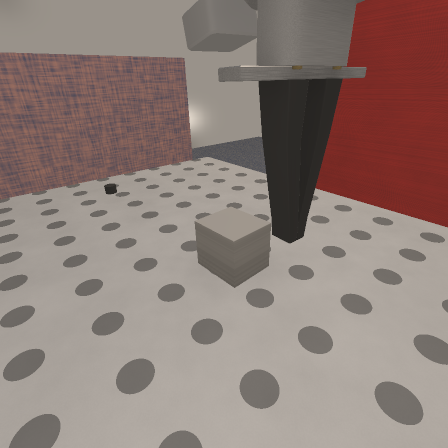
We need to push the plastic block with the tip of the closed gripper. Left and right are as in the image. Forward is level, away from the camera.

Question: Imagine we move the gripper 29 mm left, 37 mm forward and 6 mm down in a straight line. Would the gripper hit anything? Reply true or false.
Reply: false
